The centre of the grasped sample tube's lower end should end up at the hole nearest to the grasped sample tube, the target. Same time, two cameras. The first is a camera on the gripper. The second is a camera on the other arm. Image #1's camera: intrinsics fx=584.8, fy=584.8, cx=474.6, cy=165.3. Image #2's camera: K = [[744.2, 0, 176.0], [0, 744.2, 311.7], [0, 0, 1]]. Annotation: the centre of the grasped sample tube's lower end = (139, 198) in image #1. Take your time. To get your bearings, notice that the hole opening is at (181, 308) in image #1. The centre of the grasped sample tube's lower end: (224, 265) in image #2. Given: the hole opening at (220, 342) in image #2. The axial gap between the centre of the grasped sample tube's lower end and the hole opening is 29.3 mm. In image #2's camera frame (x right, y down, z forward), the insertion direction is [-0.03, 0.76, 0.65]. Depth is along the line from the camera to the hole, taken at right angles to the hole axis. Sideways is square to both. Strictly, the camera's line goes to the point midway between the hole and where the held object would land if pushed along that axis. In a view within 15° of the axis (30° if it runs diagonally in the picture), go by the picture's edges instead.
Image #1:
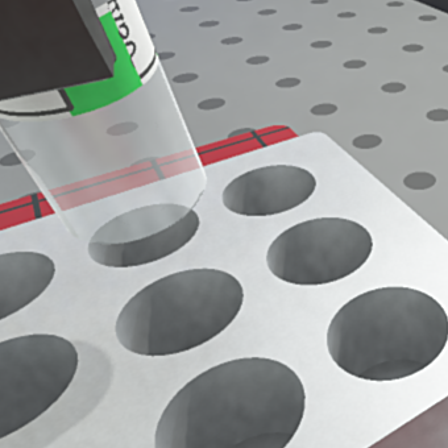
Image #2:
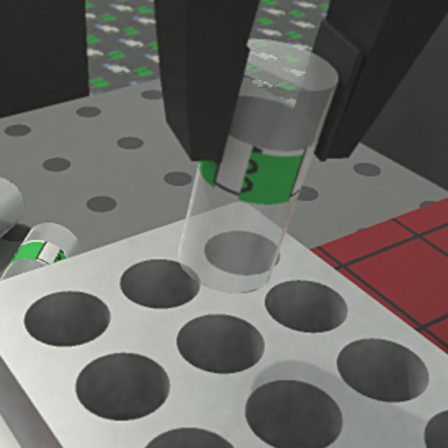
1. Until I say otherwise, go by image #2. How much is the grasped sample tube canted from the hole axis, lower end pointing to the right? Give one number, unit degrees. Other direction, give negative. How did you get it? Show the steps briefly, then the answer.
Lower end at (224, 265)
50 mm back along its center line: (273, 92)
If it were straight, that would be at (240, 86)
The difference has a component of 33.2 px to the right
At about 4.45 px/mm, that's 33.2 / 4.45 = 7.5 mm
Its top leans asin(7.5 / 50) = 9° that way, so its lower end points to the left
Answer: -9
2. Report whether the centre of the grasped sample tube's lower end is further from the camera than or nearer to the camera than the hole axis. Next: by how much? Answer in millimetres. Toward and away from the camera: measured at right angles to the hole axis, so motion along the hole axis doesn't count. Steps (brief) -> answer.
Image #2: lower end at (224, 265), hole at (220, 342)
Image #1: lower end at (139, 198), hole at (181, 308)
Let g be the gap along the axis, d the offset away from image #2's camera, and s the offset to the right in image #2
s ≈ -1.0 mm
In image #2 it looks 20.8 mm out along the axis: 0.74 g + 0.67 d = 20.8
In image #1 it looks 23.2 mm out along the axis: 0.76 g - 0.39 d - 0.53 s = 23.2
Solving: g = 29.2 mm, d = -1.2 mm
Answer: Nearer, 1.2 mm
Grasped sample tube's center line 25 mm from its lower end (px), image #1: (83, 92)
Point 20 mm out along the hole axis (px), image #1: (155, 238)
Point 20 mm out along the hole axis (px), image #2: (225, 289)
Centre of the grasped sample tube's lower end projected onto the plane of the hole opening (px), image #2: (216, 345)
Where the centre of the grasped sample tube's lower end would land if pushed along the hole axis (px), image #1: (178, 304)
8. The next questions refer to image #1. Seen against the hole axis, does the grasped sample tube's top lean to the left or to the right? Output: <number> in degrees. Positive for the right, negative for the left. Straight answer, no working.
-5
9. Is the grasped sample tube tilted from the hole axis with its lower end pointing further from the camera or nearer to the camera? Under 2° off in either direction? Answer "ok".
Further
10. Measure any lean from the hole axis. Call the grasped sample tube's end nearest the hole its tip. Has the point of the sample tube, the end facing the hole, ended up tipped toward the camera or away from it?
Away from it
